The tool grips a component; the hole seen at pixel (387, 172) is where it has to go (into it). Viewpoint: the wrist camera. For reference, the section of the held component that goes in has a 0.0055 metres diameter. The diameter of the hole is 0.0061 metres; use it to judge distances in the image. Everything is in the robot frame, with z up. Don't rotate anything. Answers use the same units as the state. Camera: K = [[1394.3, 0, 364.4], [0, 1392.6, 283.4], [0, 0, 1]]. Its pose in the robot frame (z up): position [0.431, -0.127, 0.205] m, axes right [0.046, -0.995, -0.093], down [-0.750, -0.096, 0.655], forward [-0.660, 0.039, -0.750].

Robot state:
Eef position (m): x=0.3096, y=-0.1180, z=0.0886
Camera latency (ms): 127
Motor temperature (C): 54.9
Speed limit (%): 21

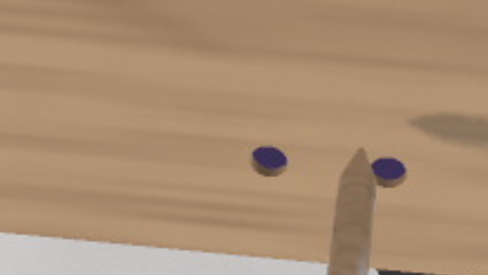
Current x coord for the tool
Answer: 0.3096 m

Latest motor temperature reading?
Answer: 54.9 C

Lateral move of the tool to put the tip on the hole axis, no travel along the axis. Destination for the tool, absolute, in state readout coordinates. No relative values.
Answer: x=0.2988, y=-0.1218, z=0.0886
